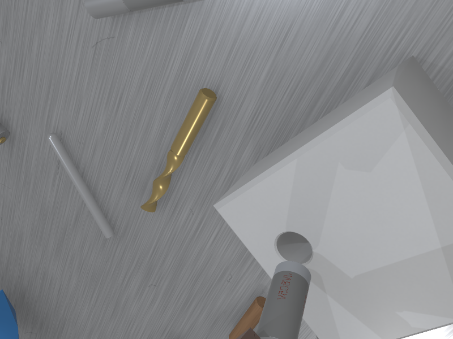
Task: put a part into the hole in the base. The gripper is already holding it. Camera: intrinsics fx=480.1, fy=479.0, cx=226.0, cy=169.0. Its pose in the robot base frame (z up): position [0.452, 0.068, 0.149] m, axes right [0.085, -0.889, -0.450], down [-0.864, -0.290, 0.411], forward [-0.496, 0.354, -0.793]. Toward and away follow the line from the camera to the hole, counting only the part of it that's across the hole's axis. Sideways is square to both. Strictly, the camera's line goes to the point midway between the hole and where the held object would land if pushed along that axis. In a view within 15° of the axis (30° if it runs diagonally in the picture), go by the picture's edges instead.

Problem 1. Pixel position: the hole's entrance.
[293, 249]

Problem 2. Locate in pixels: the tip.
[293, 273]

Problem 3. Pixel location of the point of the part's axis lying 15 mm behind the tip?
[282, 314]

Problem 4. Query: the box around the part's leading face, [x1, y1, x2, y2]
[276, 260, 310, 285]

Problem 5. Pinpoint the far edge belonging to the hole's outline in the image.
[286, 261]

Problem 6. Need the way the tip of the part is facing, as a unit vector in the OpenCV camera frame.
[0.30, -0.56, 0.77]

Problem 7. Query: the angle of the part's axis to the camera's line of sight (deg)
48°

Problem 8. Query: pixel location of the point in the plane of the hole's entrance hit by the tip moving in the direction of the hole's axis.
[301, 258]

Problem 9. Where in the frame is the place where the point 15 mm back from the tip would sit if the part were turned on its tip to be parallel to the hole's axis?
[273, 306]

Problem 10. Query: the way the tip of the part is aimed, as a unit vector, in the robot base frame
[0.13, 0.17, -0.98]

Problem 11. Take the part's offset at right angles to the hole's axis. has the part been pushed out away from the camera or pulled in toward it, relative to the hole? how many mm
pushed out away from the camera, 1 mm

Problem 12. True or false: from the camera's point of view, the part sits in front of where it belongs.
False

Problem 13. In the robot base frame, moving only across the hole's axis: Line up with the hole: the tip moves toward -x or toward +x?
+x

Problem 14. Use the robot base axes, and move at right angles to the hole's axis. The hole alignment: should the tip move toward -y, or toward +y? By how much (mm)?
+y, 3 mm

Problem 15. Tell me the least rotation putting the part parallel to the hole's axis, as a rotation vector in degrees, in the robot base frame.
[-10, 7, 0]

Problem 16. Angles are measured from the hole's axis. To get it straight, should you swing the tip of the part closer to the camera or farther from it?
farther

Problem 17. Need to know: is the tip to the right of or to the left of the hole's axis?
Right
